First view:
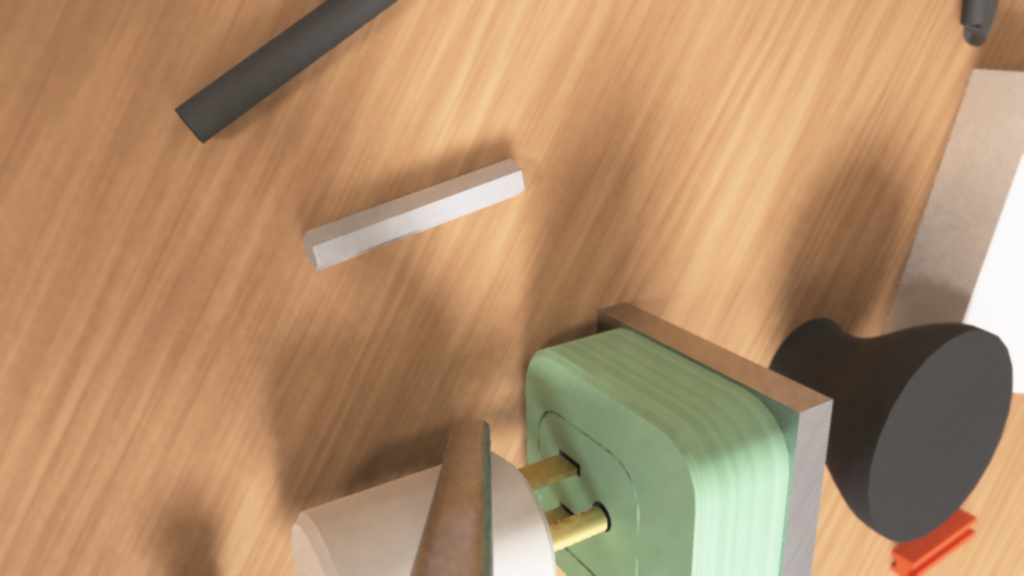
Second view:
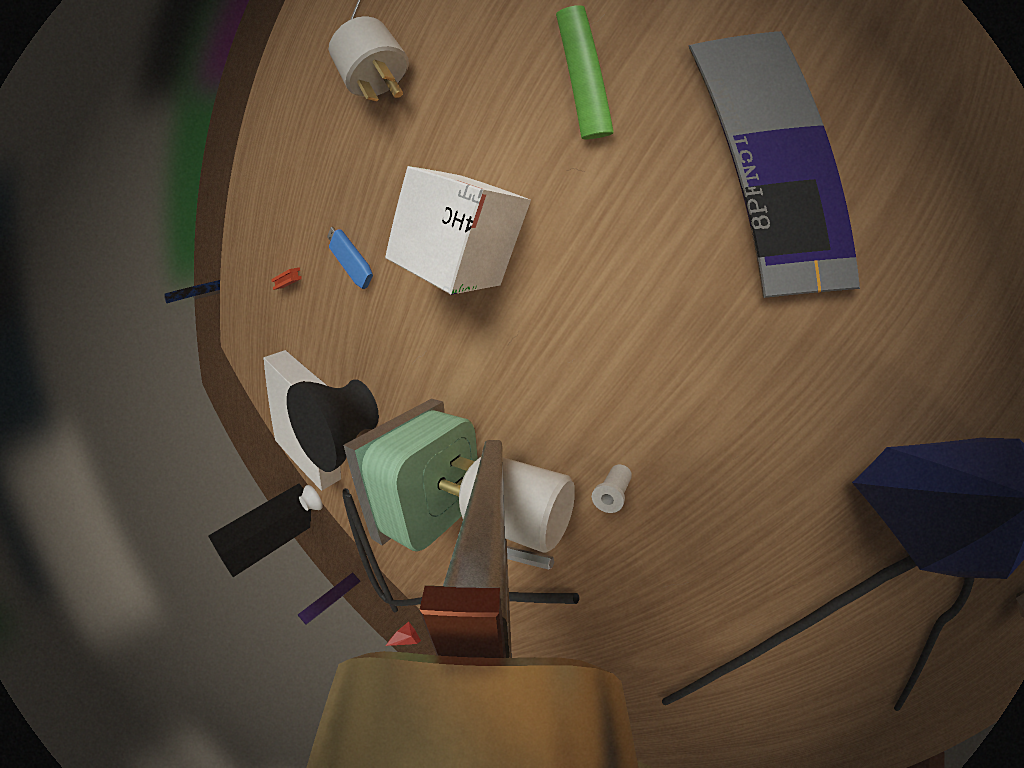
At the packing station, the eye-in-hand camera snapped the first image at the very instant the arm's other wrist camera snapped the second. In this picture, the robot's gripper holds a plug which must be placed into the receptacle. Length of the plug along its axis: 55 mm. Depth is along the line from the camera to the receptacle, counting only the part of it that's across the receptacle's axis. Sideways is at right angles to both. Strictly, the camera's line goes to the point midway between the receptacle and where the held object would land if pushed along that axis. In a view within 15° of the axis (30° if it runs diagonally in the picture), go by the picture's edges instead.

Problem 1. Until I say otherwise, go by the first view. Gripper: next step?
It's lined up and straight, so guide it straight in.
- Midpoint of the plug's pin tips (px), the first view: [584, 502]
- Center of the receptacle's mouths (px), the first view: [584, 501]
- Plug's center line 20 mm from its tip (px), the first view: [497, 536]
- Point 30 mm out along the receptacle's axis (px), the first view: [450, 554]
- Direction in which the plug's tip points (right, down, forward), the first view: [0.86, -0.20, 0.47]
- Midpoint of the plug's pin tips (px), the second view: [449, 477]
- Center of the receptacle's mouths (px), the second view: [450, 477]
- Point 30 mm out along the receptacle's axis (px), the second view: [506, 497]
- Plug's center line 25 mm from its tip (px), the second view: [496, 494]
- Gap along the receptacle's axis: 0.2 mm
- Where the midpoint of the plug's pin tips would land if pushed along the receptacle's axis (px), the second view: [449, 477]
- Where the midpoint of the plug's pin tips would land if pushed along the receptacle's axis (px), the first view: [584, 502]
